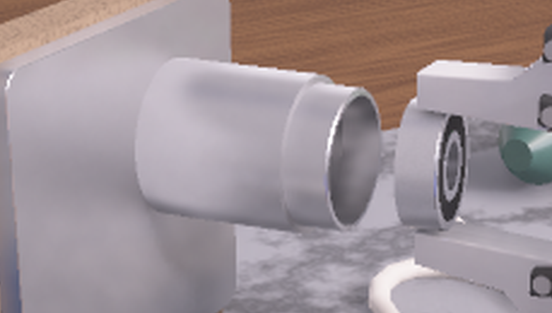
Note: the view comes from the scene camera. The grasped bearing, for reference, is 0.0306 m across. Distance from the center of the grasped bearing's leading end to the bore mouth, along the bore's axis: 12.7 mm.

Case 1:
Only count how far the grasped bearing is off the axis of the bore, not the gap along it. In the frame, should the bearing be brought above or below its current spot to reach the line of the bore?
Below

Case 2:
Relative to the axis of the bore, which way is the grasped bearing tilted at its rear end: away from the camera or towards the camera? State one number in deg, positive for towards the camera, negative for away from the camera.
-4

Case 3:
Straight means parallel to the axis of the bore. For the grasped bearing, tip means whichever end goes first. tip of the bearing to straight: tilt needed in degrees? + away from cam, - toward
+4°

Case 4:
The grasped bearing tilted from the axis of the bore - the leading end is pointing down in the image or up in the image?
down

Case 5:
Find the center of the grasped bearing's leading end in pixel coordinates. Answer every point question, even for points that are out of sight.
(412, 162)

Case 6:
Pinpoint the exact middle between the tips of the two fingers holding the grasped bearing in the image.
(426, 163)

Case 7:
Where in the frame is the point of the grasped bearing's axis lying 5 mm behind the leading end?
(433, 164)

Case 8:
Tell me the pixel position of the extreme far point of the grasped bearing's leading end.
(429, 165)

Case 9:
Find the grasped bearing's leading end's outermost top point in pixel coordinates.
(417, 97)

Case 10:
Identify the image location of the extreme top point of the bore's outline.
(363, 95)

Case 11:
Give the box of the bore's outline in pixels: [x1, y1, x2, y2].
[329, 95, 379, 225]

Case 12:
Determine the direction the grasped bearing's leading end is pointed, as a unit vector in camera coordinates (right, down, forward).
[-0.97, -0.09, 0.22]

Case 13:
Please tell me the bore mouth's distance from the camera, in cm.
41.0 cm

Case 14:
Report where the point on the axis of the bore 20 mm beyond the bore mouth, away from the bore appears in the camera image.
(435, 171)

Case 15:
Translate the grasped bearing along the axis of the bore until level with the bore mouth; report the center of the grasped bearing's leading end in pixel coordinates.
(362, 156)

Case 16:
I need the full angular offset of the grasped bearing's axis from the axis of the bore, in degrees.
5°
